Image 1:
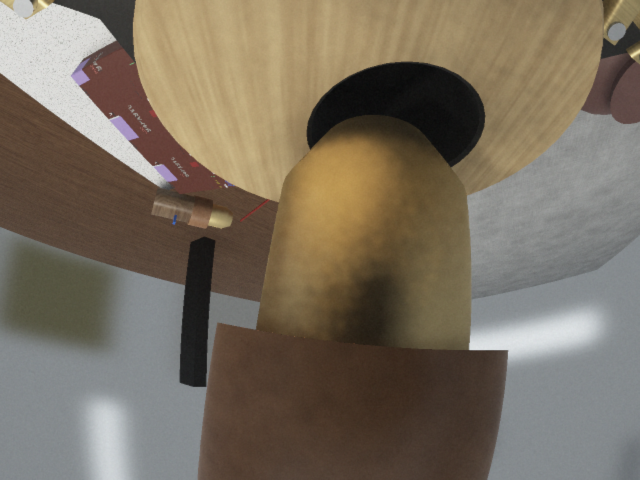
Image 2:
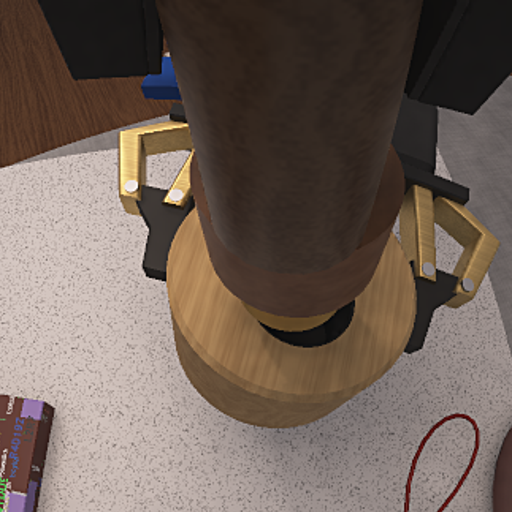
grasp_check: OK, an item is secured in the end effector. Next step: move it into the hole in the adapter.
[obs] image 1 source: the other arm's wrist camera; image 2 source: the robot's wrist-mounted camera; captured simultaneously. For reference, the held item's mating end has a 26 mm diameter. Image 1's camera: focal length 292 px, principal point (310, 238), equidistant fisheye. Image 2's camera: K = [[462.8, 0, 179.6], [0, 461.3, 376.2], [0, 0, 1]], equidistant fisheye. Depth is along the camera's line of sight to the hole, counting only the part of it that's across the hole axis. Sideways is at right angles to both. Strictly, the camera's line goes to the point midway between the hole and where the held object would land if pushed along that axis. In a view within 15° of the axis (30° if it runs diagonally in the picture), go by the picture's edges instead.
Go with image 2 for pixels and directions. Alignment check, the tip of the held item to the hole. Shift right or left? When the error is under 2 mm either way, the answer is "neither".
right

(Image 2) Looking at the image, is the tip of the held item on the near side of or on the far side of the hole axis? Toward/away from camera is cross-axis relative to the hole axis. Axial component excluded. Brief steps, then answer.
Image 2: tip at (289, 296), hole at (302, 295)
Image 1: tip at (376, 152), hole at (398, 136)
Let g be the gap along the axis, d the offset away from image 2's camera, and s the offset to the right in image 2
s ≈ -3.0 mm
In image 2 it looks -1.7 mm out along the axis: 0.47 g + 0.88 d + 0.02 s = -1.7
In image 1 it looks 1.7 mm out along the axis: 0.77 g - 0.54 d + 0.36 s = 1.7
Solving: g = 1.7 mm, d = -2.8 mm
So: near side
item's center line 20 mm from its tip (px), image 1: (368, 280)
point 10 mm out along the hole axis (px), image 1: (410, 191)
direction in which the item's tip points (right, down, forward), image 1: [0.14, -0.93, 0.33]
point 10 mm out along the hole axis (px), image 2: (311, 278)
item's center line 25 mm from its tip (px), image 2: (293, 245)
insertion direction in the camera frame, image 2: [0.04, 0.26, 0.97]
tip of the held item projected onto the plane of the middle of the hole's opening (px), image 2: (288, 299)
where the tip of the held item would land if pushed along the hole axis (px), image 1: (374, 144)
